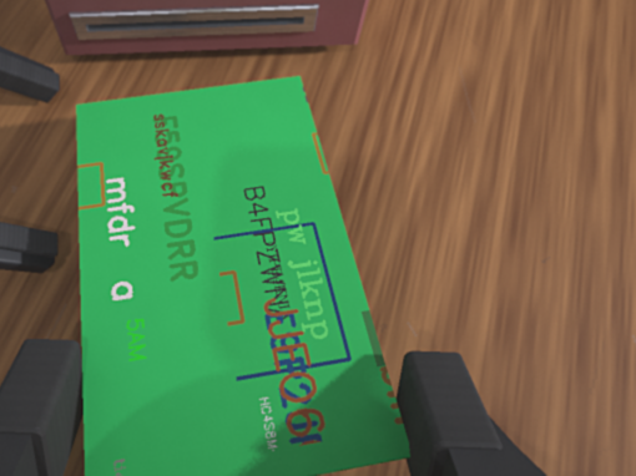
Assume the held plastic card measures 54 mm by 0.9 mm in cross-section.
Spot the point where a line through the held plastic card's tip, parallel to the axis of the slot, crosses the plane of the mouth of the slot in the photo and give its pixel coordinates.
(189, 26)
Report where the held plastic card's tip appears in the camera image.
(190, 90)
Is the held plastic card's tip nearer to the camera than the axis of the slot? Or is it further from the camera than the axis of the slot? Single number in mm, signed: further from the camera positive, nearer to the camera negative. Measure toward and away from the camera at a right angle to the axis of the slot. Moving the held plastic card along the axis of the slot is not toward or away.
1
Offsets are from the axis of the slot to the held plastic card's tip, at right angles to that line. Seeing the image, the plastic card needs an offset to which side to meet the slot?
The right
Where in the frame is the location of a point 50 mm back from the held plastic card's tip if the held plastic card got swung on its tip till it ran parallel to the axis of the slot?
(193, 291)
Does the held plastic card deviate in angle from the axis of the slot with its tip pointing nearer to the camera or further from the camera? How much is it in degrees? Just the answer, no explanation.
Further, 4°
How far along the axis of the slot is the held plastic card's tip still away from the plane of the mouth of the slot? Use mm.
20 mm
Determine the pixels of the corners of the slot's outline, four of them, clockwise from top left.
(85, 24), (304, 16), (303, 23), (87, 31)
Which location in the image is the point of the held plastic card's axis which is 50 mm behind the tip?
(220, 283)
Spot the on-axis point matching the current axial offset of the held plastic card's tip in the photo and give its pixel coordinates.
(197, 88)
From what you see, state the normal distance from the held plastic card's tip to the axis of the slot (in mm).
2 mm
